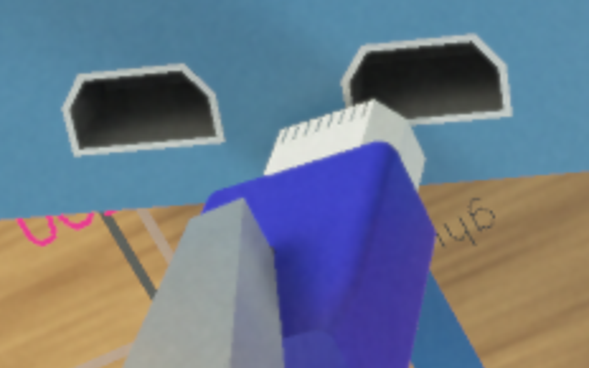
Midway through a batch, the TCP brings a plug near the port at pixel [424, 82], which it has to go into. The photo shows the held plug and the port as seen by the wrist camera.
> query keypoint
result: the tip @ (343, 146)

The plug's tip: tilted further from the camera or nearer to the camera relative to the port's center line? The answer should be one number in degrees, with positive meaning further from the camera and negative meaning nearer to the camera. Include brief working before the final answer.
If it were straight, the plug would be seen about 29° from end-on
It's seen about 31° from end-on
Its rear end leans 31 - 29 = 2° further from the camera, so its tip points nearer to the camera
Answer: -2
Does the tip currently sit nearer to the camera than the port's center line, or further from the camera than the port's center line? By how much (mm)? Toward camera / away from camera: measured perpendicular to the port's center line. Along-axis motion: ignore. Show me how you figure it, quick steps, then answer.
Tip at (343, 146), port at (424, 82)
Gap along the axis ≈ 1.9 mm
Pushed straight in, it lands at (344, 138)
Its miss has a component of 66.9 px further from the camera
Scale that way ≈ 7.55 px/mm
Offset = 66.9 / 7.55 = 8.9 mm
Answer: 8.9 mm further
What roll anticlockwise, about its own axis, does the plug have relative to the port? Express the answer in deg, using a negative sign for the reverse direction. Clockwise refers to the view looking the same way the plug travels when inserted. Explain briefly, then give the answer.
Across its tip, its midline runs from (278, 166) to (410, 125)
Matched to the port, that would run from (272, 150) to (415, 142)
So it's rolled about 16° anticlockwise
Answer: +16
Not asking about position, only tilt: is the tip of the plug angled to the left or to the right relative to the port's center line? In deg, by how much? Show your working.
Tip at (343, 146)
30 mm back along its center line: (298, 287)
If it were straight, that would be at (318, 285)
The difference has a component of 19.8 px to the left
At about 9.73 px/mm, that's 19.8 / 9.73 = 2.0 mm
Its rear end leans asin(2.0 / 30) = 4° that way, so its tip points to the right
Answer: 4° right
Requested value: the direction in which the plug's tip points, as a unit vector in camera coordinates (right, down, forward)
[0.22, -0.48, 0.85]
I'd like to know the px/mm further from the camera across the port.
7.7
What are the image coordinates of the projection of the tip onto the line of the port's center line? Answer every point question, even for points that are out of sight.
(423, 89)
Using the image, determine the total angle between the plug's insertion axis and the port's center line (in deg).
4
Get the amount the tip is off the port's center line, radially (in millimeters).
12.1
